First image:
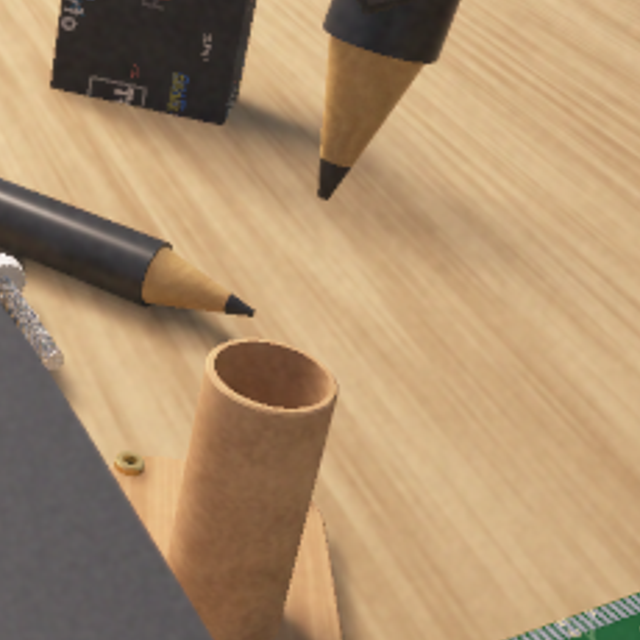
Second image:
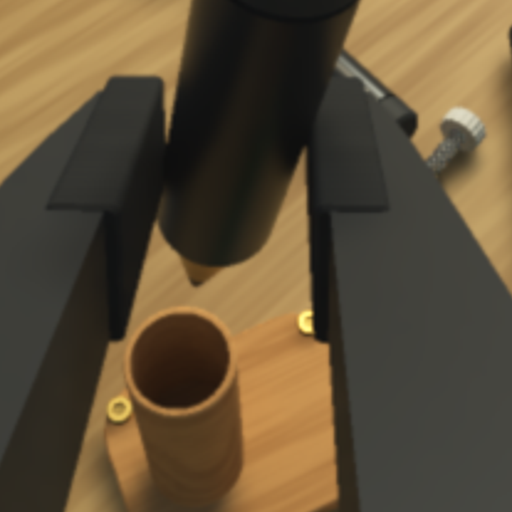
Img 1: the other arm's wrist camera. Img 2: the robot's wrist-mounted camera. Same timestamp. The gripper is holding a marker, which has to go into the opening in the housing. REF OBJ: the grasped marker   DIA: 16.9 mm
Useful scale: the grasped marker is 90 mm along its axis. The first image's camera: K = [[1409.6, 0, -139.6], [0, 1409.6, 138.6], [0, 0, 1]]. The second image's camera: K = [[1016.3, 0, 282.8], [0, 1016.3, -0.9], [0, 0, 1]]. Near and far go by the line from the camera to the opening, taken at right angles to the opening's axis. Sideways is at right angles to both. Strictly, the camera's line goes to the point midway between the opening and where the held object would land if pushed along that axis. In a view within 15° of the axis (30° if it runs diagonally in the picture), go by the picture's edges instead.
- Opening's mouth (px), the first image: [271, 373]
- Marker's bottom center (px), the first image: [322, 197]
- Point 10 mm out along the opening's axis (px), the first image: [283, 321]
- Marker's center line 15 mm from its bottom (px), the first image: [355, 107]
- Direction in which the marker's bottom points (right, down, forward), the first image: [-0.22, 0.92, 0.34]
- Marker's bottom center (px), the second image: [195, 282]
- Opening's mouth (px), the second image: [179, 359]
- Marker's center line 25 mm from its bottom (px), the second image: [215, 211]
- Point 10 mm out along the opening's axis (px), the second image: [175, 335]
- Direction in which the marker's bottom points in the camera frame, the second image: [-0.18, 0.61, 0.77]
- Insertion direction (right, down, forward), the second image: [0.00, 0.68, 0.73]
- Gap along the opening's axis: 30.3 mm
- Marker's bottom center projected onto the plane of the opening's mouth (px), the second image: [206, 361]
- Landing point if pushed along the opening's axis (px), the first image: [285, 361]

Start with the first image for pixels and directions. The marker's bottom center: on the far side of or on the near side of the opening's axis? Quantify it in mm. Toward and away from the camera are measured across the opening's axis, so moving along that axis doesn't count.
4.5 mm to the far side

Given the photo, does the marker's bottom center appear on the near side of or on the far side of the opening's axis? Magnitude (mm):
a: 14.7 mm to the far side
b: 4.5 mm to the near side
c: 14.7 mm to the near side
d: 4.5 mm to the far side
d

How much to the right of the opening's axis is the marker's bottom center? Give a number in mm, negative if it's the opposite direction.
+1.6

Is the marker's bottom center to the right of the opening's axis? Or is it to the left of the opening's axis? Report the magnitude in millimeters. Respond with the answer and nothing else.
1.6 mm right

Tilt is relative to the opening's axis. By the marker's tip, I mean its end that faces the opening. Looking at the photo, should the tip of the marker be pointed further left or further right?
It should be pointed further right.

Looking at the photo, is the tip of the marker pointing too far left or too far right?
It's pointing too far left.

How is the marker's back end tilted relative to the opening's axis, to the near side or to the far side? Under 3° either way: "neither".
Far side

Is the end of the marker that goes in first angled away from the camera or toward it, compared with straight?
toward

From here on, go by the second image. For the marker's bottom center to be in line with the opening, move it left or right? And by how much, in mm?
4.6 mm left
